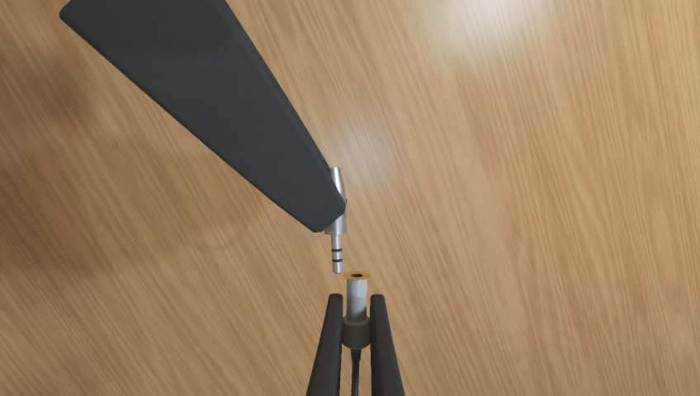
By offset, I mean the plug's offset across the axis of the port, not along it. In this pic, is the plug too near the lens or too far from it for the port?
Too far
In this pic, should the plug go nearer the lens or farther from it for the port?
Nearer
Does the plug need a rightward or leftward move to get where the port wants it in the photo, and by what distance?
Rightward, 6.5 mm
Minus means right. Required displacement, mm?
-6.5 mm
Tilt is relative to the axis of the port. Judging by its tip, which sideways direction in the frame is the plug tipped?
Right
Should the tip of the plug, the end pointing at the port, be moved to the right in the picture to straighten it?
No
